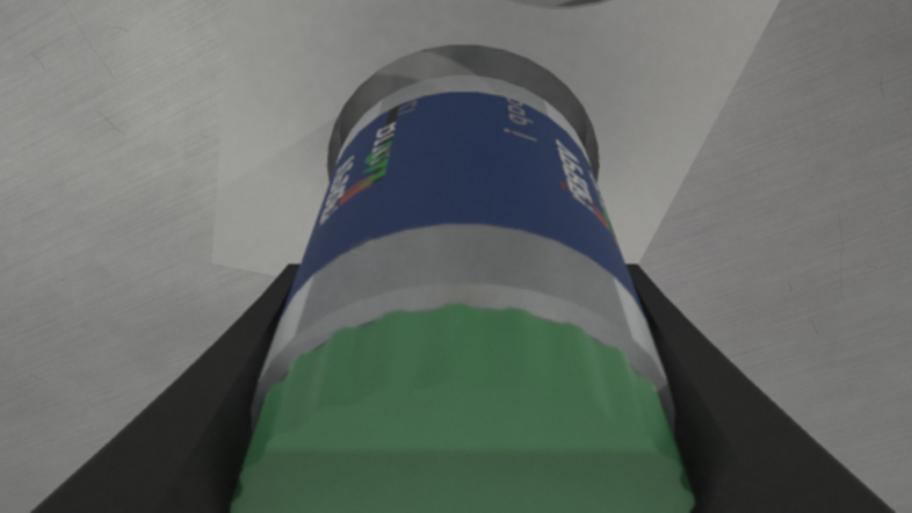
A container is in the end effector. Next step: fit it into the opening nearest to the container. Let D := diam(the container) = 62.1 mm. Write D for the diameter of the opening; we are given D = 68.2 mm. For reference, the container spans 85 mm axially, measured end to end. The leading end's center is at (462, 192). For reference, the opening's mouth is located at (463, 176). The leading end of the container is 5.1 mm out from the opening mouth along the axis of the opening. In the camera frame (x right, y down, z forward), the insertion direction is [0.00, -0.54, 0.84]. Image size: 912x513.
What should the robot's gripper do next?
It's lined up and straight, so push it straight in.
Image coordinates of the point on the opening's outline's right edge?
(598, 176)
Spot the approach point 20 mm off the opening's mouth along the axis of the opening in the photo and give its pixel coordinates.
(463, 222)
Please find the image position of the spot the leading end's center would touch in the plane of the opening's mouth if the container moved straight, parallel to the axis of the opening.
(462, 181)
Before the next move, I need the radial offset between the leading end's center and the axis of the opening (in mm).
1.4 mm
